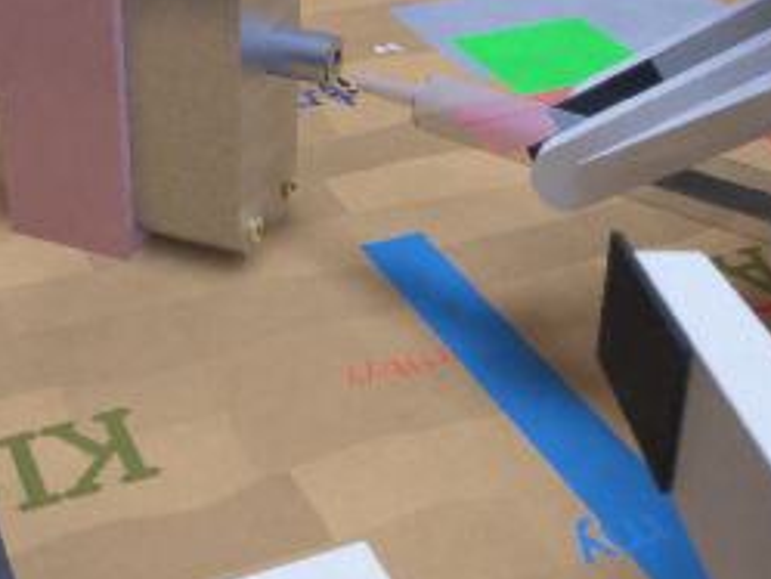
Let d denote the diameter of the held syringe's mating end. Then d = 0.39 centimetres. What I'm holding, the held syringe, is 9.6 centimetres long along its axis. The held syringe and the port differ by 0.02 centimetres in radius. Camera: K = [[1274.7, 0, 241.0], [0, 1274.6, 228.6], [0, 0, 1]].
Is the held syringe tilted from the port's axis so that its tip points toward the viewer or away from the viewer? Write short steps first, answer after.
If it were straight, the held syringe would be seen about 74° from end-on
It's seen about 54° from end-on
Its tail end leans 74 - 54 = 20° toward the viewer, so its tip points away from the viewer
Answer: Away
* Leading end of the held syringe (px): (361, 81)
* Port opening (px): (336, 60)
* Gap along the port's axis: 5.7 mm
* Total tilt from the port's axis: 21°
